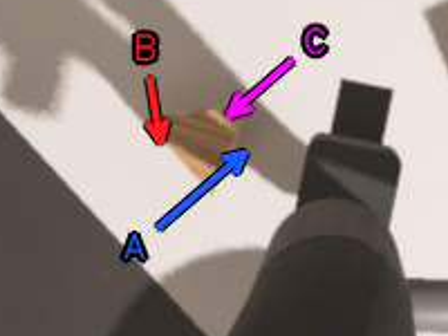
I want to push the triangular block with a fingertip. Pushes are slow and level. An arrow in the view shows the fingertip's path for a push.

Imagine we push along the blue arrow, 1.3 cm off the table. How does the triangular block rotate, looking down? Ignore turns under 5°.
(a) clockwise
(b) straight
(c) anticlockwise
c
